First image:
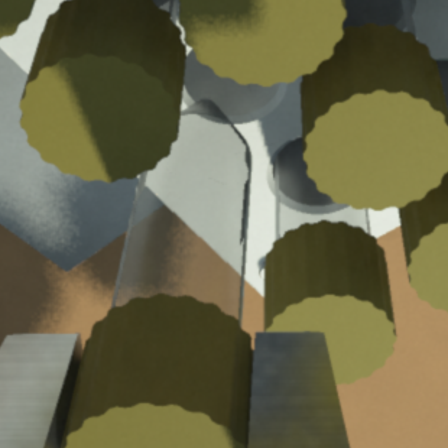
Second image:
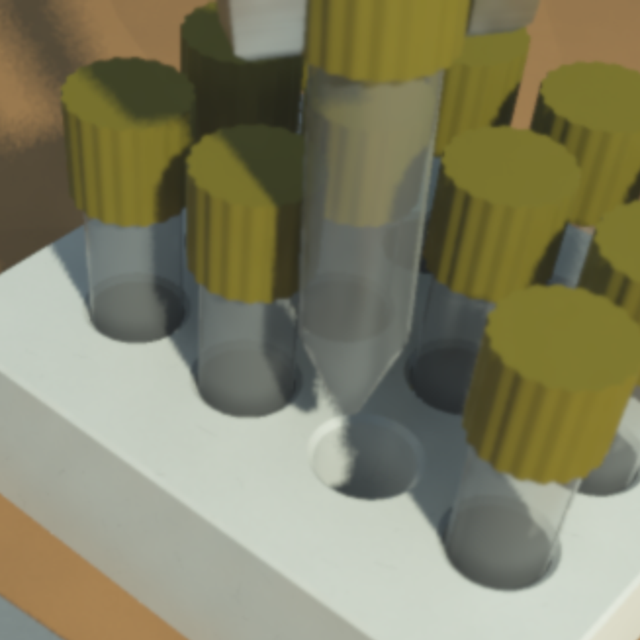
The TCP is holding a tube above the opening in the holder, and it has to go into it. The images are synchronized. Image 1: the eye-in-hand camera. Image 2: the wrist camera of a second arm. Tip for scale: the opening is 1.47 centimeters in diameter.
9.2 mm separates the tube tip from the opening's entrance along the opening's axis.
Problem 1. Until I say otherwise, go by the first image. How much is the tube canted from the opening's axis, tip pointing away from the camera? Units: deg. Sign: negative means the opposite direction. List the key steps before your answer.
If it were straight, the tube would be seen about 35° from end-on
It's seen about 32° from end-on
Its tail end leans 35 - 32 = 3° towards the camera, so its tip points away from the camera
=> 3
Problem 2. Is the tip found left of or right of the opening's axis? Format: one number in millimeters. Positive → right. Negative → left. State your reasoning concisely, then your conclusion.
Tip at [205, 109], opening at [231, 79]
Gap along the axis ≈ 9.2 mm
Pushed straight in, it lands at [207, 73]
Its miss has a component of 24.1 px left
Scale that way ≈ 6.84 px/mm
Offset = 24.1 / 6.84 = 3.5 mm
=> -3.5
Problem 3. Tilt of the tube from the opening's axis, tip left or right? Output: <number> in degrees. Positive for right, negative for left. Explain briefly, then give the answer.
Tip at [205, 109]
50 mm back along its center line: [170, 365]
If it were straight, that would be at [185, 387]
The difference has a component of 15.9 px left
At about 9.81 px/mm, that's 15.9 / 9.81 = 1.6 mm
Its tail end leans asin(1.6 / 50) = 2° that way, so its tip points right
=> 2
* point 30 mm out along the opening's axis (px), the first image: [226, 211]
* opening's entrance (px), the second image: [366, 455]
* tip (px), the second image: [347, 406]
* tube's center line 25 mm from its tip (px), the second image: [361, 244]
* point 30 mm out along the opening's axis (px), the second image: [396, 283]
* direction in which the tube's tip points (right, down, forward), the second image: [0.00, 0.65, 0.76]
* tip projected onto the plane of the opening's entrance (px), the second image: [340, 453]
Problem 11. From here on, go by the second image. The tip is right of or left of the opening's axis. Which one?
left
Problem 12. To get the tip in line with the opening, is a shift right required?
yes
